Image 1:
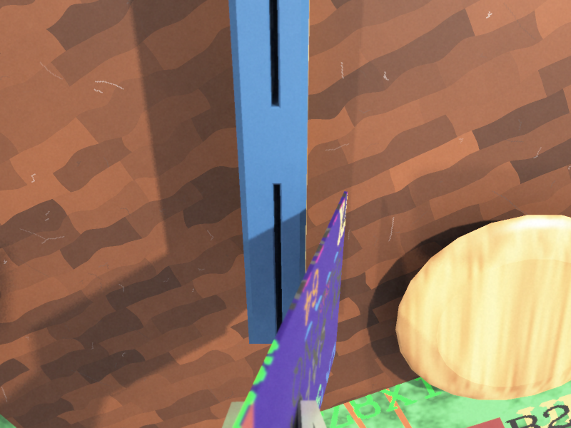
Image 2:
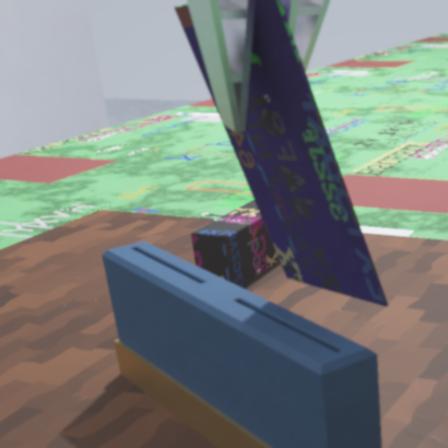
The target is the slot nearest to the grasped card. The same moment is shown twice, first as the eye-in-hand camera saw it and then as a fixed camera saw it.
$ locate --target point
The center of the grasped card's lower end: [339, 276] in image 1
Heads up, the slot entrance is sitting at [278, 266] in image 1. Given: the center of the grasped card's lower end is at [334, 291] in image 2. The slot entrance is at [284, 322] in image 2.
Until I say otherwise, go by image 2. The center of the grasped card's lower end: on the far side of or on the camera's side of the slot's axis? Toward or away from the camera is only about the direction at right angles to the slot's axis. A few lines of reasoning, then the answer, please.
Image 2: leading end at [334, 291], slot at [284, 322]
Image 1: leading end at [339, 276], slot at [278, 266]
Let g be the gap along the axis, d the offset away from image 2's camera, and s the offset to the right in image 2
s ≈ 15.6 mm
In image 2 it looks 8.0 mm out along the axis: 0.93 g + 0.38 d - 0.01 s = 8.0
In image 1 it looks 2.5 mm out along the axis: 0.57 g - 0.71 d + 0.42 s = 2.5
Solving: g = 4.8 mm, d = 9.6 mm
Answer: Far side
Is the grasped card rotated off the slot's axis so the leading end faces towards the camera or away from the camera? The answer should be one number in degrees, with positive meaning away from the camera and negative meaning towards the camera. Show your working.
If it were straight, the grasped card would be seen about 70° from end-on
It's seen about 67° from end-on
Its tail end leans 70 - 67 = 3° towards the camera, so its leading end points away from the camera
Answer: +3
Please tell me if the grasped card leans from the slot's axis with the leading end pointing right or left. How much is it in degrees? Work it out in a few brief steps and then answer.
Leading end at [334, 291]
50 mm back along its center line: [272, 133]
If it were straight, that would be at [321, 121]
The difference has a component of 49.9 px left
At about 3.64 px/mm, that's 49.9 / 3.64 = 13.7 mm
Its tail end leans asin(13.7 / 50) = 16° that way, so its leading end points right
Answer: Right, 16°
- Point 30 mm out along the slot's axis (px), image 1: [275, 335]
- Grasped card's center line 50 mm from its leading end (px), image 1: [300, 395]
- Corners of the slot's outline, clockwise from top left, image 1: [273, 186], [280, 186], [282, 333], [276, 333]
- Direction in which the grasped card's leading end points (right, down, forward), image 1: [0.26, -0.36, 0.89]
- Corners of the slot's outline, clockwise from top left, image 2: [234, 300], [240, 298], [341, 349], [336, 351]
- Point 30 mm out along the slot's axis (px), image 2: [274, 223]
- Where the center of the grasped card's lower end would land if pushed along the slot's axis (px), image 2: [335, 306]
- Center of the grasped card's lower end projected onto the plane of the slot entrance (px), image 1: [338, 267]
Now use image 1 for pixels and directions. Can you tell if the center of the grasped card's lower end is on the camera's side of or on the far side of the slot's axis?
Far side
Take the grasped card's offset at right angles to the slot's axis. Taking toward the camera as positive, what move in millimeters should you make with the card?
1.6 mm
